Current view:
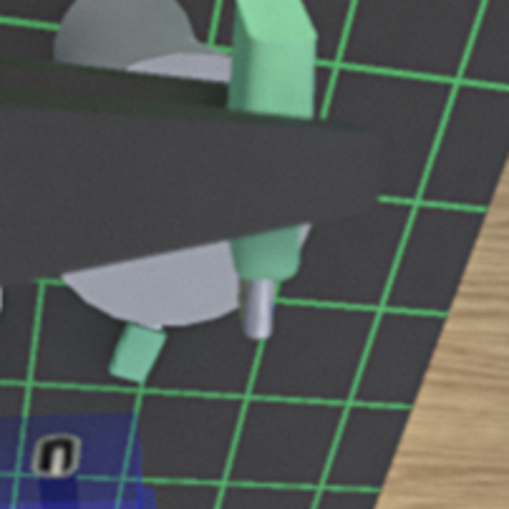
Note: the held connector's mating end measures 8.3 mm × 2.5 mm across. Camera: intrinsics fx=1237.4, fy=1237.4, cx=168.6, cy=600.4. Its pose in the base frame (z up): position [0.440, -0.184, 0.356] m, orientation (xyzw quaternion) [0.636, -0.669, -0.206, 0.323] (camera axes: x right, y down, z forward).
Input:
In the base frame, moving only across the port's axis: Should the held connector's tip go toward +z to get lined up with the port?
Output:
no

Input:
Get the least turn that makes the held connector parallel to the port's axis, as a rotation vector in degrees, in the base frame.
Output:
[0, 13, 0]

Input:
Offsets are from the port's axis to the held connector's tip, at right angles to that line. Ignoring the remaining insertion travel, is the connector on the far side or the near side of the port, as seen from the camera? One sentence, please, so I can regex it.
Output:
It is on the far side.

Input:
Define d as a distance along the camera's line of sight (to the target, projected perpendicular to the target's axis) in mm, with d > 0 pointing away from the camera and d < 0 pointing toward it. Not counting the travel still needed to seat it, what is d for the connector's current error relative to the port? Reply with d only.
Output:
1.4

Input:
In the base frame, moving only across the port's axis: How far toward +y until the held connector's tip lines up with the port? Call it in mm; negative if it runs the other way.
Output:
19.0

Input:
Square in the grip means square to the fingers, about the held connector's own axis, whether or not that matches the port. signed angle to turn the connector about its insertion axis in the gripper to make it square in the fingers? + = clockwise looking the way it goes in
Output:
-18°

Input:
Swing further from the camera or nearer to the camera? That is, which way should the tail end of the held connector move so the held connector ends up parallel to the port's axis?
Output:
further

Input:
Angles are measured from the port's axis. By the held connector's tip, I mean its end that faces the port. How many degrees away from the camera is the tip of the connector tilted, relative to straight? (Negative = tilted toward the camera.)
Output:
13°

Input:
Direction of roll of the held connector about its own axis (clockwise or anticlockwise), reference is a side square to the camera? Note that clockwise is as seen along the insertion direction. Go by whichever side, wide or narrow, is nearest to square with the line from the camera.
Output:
anticlockwise

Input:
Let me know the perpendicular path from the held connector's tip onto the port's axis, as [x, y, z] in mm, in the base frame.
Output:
[-0.3, 19.0, -1.3]
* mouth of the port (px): (56,455)
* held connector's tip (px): (253,317)
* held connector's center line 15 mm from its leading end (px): (264,158)
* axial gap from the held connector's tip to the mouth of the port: 12.5 mm
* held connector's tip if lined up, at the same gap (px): (47,328)
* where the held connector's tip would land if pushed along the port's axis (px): (252,443)
